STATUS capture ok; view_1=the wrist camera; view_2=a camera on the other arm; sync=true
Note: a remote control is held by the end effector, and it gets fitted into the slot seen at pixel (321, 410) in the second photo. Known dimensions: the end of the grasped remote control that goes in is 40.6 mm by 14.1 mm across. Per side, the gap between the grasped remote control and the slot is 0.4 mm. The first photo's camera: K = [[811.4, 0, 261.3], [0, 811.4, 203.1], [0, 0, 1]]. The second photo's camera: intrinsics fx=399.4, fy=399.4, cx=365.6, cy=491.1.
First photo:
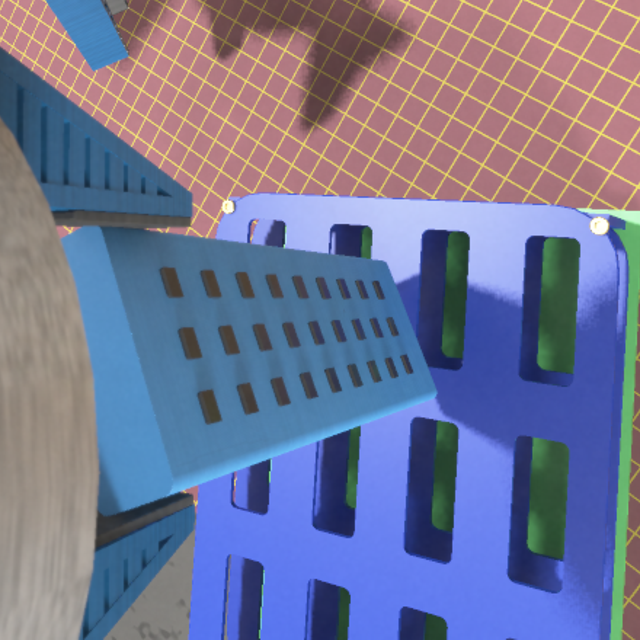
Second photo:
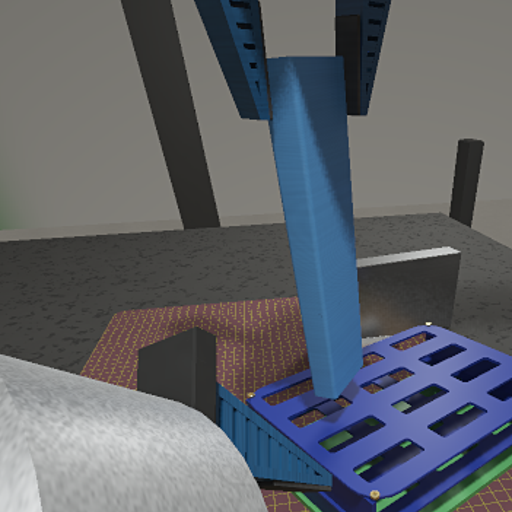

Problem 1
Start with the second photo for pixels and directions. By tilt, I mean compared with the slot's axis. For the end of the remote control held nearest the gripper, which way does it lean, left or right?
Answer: left
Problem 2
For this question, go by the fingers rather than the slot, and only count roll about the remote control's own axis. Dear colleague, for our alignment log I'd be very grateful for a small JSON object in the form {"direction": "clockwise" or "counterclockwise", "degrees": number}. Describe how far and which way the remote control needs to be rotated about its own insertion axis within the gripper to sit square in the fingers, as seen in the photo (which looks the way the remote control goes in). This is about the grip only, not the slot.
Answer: {"direction": "clockwise", "degrees": 22}
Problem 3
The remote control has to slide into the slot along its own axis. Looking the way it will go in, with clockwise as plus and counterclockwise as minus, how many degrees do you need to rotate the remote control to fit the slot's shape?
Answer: +27°
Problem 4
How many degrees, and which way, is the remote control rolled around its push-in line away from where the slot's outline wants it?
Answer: 27° counterclockwise.
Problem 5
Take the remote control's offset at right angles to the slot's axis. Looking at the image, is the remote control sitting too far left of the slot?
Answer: No
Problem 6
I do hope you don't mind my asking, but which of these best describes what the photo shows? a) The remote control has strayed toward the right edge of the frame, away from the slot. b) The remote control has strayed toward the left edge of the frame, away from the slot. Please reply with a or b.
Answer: a
